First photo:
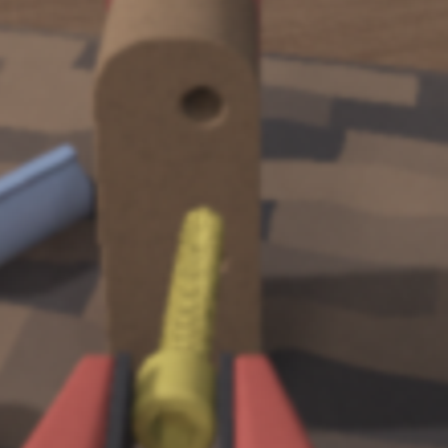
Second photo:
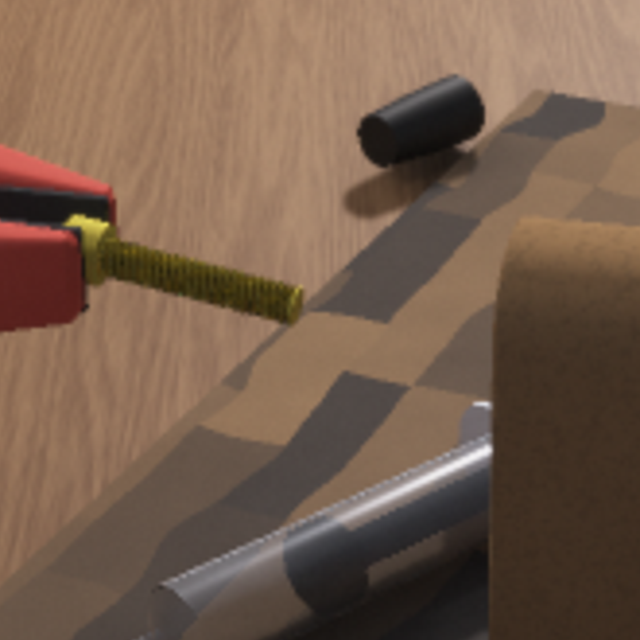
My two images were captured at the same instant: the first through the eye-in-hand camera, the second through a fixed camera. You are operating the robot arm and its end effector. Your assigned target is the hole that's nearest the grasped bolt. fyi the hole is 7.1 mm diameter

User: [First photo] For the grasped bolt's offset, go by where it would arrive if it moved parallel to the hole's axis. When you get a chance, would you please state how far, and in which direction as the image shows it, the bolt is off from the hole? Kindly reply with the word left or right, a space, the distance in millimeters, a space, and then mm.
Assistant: right 1.1 mm
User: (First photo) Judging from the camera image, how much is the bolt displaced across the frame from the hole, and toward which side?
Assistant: 1.1 mm toward the right
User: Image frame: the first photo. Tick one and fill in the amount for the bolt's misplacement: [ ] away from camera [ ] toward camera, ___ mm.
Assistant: Toward camera, 1.2 mm
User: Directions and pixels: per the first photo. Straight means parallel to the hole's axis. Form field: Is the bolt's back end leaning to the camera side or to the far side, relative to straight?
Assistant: The back end leans 7.6° to the camera side.
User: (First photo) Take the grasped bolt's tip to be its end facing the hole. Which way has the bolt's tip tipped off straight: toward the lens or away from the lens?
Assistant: Away from the lens, by 7.6°.
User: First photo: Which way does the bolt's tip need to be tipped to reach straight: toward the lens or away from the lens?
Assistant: Toward the lens, by 7.6°.
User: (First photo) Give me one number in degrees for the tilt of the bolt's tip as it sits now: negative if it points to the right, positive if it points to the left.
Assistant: -4.1°
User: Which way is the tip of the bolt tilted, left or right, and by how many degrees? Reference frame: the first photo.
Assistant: Right, 4.1 degrees
